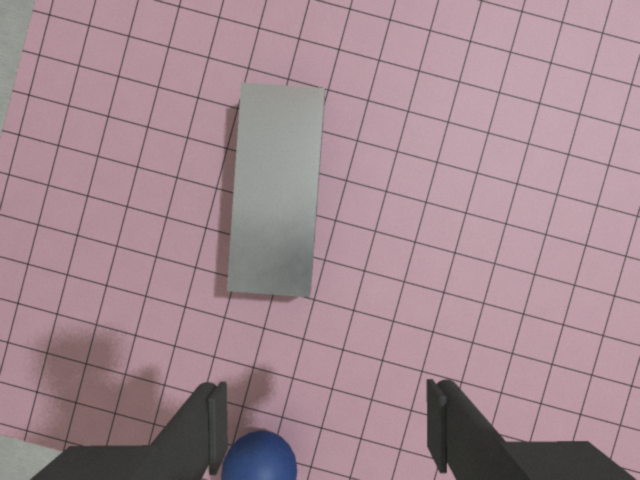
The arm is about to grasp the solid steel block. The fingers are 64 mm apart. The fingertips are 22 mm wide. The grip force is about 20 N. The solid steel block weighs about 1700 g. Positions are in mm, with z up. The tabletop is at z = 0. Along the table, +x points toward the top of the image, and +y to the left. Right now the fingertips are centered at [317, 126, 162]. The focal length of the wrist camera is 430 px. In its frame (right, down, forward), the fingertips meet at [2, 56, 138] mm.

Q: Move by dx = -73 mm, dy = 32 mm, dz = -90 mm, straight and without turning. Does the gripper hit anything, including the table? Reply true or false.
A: false

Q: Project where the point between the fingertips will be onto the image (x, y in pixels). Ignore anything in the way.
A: [265, 477]

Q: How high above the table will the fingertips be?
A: 71 mm

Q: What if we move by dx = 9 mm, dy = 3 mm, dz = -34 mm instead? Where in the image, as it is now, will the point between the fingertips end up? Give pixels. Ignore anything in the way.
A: [317, 356]

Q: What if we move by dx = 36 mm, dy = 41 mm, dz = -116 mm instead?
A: [255, 269]

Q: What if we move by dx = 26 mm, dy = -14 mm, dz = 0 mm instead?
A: [369, 332]
